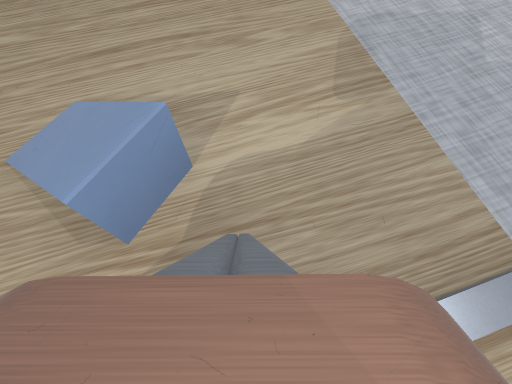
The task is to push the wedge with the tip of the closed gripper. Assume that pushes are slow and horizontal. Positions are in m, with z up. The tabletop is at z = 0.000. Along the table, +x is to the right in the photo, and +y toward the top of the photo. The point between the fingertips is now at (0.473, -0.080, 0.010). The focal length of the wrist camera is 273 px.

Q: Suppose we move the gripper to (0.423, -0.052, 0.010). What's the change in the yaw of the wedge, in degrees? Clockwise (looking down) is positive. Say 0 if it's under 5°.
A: 0

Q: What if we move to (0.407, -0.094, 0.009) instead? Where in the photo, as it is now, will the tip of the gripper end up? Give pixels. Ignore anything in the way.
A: (88, 271)

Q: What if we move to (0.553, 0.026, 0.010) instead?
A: (370, 73)
